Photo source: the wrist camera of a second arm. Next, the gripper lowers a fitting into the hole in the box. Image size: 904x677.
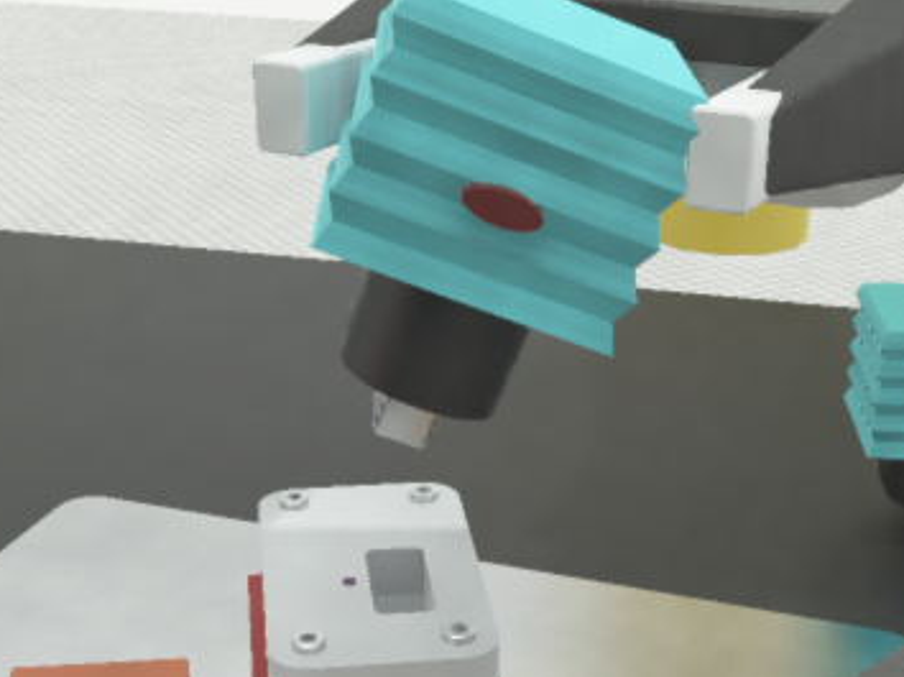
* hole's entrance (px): (399, 579)
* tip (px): (399, 415)
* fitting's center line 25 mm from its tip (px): (465, 245)
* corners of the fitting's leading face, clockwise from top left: (375, 383), (425, 400), (424, 450), (371, 432)
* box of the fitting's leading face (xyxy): [371, 383, 425, 450]
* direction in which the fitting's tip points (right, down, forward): [-0.36, 0.84, 0.41]

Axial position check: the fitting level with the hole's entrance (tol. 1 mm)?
no
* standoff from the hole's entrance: 26.7 mm
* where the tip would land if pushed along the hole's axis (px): (401, 590)

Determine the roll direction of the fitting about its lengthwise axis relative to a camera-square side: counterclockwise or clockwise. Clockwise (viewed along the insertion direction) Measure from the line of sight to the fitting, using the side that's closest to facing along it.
counterclockwise

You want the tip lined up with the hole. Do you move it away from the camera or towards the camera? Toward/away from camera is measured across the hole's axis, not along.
away

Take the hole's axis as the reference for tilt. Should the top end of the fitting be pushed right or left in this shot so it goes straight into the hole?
Left.

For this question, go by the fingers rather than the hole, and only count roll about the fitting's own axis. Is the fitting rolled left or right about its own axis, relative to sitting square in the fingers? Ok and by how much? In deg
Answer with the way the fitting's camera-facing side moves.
30 degrees right
